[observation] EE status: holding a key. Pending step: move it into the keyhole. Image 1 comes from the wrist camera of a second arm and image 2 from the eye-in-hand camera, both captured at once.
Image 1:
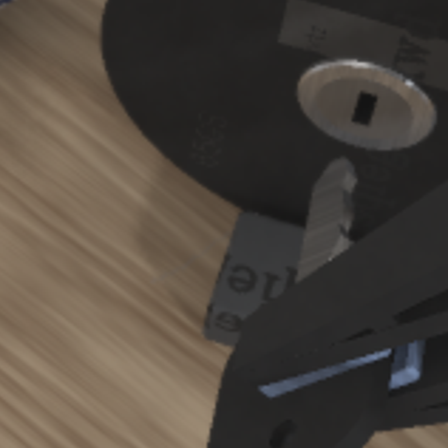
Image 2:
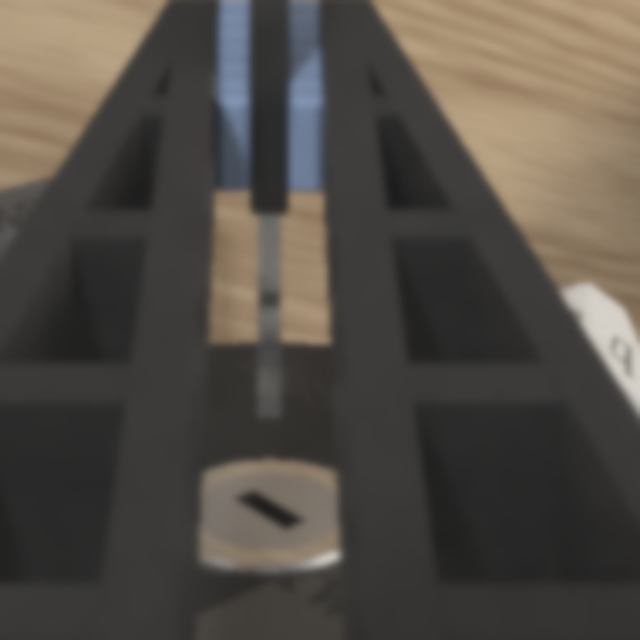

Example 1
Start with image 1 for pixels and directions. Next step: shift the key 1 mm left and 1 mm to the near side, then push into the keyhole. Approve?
No. That move goes the wrong way. Tilt the key's rear end 6° left and 7° to the far side, pivoting on its tip. Twist it 41° counterclockwise, as seen from its rear end. Shift the key 1 mm right and 1 mm to the near side. Then guide it straight in.
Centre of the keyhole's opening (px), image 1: [364, 108]
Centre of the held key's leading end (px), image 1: [342, 163]
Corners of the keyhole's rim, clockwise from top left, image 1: [360, 90], [378, 95], [369, 126], [351, 121]
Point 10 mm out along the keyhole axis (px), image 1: [344, 172]
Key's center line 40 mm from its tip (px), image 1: [294, 425]
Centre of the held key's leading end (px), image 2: [269, 411]
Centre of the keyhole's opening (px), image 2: [269, 509]
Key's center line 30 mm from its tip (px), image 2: [269, 85]
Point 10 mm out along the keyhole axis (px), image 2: [268, 397]
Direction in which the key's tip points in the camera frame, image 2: [0.00, 0.95, 0.32]
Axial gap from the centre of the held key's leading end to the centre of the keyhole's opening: 8 mm
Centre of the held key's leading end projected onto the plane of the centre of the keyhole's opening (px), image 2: [270, 504]
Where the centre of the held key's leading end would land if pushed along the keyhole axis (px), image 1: [359, 109]
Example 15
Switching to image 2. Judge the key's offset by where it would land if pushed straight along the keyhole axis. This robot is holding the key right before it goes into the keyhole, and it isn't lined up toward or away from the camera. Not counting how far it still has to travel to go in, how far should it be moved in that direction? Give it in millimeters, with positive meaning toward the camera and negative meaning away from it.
+1 mm
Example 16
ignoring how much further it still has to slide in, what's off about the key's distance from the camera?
it's too far
